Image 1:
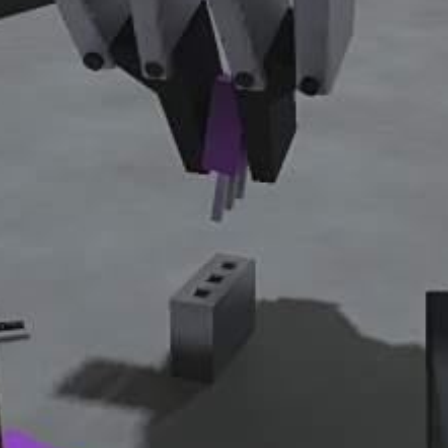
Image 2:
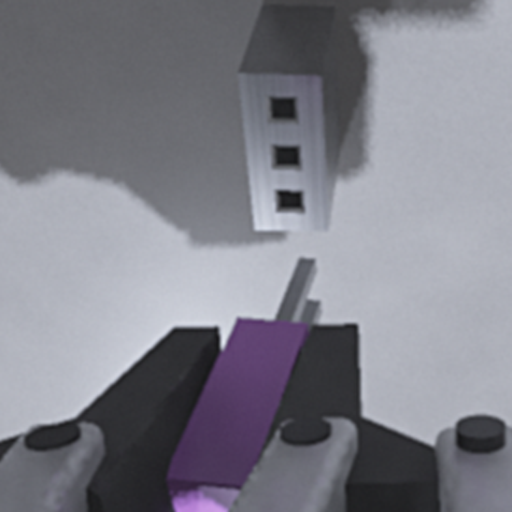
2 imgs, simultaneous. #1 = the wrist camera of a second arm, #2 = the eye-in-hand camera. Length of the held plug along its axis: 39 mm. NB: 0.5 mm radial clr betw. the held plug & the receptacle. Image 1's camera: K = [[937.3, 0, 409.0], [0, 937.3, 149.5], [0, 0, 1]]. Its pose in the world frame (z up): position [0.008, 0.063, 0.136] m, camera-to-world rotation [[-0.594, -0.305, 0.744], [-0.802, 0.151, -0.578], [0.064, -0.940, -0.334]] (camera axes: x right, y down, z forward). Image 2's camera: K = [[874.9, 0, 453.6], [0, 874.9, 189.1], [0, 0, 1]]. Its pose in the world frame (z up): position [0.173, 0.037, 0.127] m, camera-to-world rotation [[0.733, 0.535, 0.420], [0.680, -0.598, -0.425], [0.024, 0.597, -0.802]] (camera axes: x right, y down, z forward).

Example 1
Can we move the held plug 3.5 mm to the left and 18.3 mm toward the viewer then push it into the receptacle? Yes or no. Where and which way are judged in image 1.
No. Swing the held plug's rear end 8° to the left and 3° away from the viewer, pivoting on its tip. Twist it 3° clockwise, as seen from its rear end. Then make that move, and guide it straight in.
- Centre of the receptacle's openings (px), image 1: x=214, y=278
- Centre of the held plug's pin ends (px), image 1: x=227, y=208
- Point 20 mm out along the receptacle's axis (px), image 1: x=214, y=206
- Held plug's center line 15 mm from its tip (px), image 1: x=235, y=157
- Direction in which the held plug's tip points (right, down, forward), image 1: [-0.20, 0.91, 0.36]
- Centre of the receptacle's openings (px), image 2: x=286, y=157
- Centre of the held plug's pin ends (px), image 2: x=313, y=305
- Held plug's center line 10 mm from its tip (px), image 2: x=295, y=356
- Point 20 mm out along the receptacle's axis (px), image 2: x=265, y=247
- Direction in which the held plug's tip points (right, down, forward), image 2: [0.12, -0.59, 0.80]
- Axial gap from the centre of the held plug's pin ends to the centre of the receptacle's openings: 11.6 mm
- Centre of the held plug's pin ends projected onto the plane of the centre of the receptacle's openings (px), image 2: x=321, y=253
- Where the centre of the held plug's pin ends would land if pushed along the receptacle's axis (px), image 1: x=227, y=246
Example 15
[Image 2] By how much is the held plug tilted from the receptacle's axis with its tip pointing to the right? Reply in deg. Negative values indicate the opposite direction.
8
